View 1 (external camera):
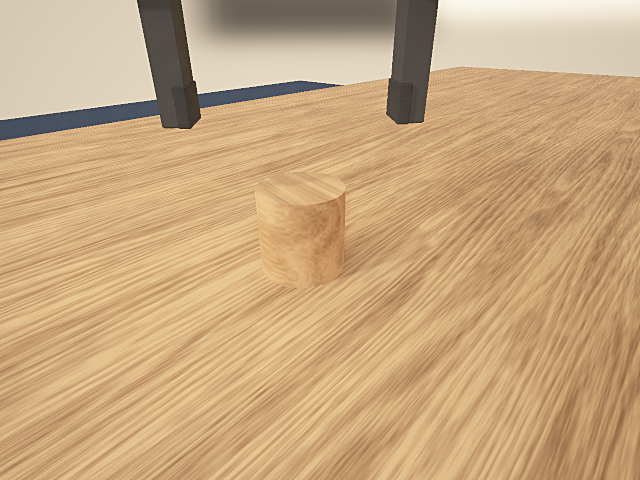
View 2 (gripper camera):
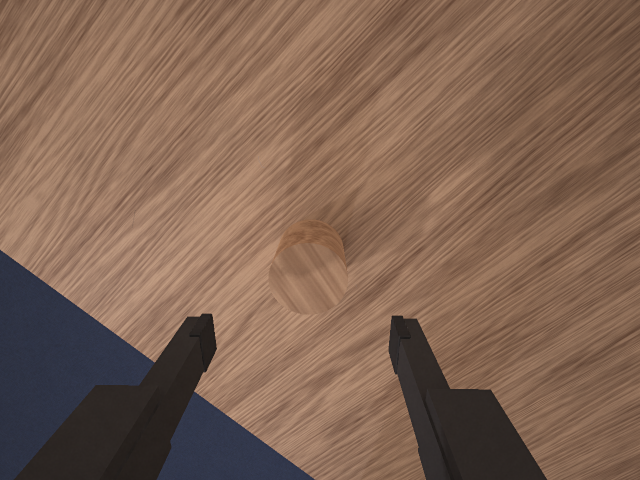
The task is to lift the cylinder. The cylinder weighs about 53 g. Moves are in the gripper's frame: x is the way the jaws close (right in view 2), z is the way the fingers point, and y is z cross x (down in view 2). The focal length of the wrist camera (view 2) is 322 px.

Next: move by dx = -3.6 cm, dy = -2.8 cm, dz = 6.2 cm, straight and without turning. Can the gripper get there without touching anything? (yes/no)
no

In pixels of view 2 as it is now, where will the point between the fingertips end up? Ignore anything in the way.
(252, 238)

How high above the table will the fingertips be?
2.2 cm

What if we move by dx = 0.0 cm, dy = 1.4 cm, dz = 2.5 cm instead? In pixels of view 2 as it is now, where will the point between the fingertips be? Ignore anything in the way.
(305, 326)

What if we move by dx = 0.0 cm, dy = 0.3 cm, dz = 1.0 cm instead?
(303, 324)
